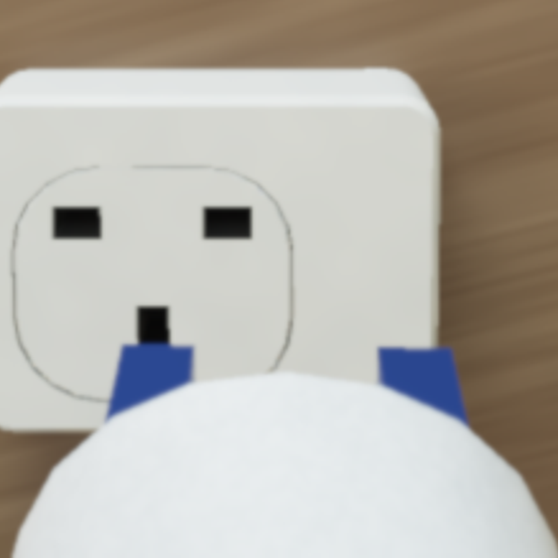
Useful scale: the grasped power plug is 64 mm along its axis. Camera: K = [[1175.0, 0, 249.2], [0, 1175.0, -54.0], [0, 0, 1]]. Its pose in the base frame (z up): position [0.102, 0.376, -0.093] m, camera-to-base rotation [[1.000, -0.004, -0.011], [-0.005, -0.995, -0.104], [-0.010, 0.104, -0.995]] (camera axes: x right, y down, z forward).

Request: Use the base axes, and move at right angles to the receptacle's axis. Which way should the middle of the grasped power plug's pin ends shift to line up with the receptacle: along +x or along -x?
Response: -x
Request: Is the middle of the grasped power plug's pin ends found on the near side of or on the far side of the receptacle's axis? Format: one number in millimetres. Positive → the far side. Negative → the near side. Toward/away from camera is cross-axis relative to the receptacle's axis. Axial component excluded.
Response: -14
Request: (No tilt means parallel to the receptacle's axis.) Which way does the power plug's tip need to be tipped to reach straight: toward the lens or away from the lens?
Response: Away from the lens, by 11°.
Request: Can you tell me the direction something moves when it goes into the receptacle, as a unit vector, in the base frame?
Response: [0.00, 0.00, -1.00]
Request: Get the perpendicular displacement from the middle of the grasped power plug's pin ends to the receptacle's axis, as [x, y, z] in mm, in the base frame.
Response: [-18.2, -11.6, 0.0]
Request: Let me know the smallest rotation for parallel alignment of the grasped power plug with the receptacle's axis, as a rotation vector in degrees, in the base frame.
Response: [-11, 1, 0]
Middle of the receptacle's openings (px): (152, 285)
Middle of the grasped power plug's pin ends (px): (285, 453)
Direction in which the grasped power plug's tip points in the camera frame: [0.03, -0.29, 0.96]
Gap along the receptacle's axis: 67 mm
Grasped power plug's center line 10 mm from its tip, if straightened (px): (288, 519)
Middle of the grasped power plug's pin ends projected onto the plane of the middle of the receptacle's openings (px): (276, 209)
